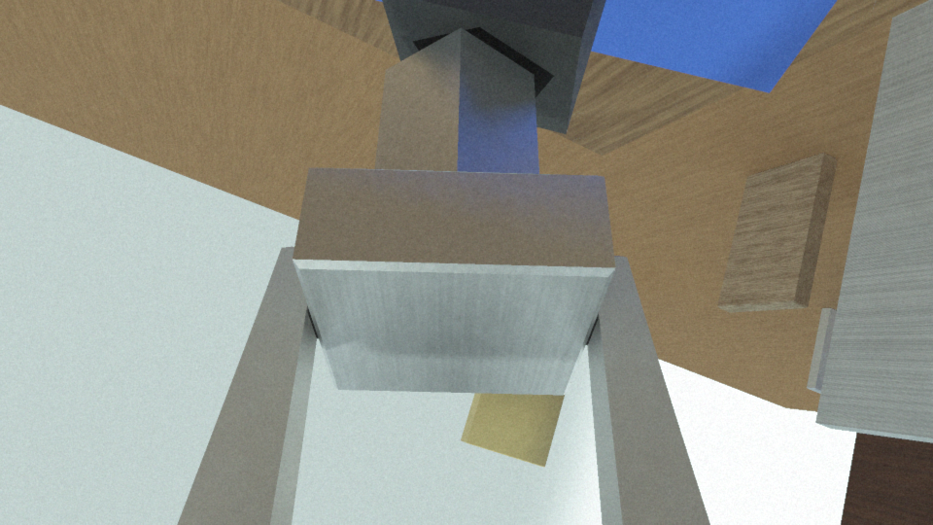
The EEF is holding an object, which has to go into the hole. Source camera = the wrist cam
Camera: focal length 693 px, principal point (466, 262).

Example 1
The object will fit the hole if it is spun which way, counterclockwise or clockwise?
counterclockwise
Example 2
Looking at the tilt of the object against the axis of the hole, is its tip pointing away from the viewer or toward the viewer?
Away
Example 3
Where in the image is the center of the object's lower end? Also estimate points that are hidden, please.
(459, 90)
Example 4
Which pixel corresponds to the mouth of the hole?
(483, 70)
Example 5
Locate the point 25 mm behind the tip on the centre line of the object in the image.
(457, 175)
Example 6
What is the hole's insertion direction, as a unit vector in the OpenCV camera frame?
[0.30, -0.93, 0.22]
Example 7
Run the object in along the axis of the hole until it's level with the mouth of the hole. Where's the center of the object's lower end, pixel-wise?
(467, 65)
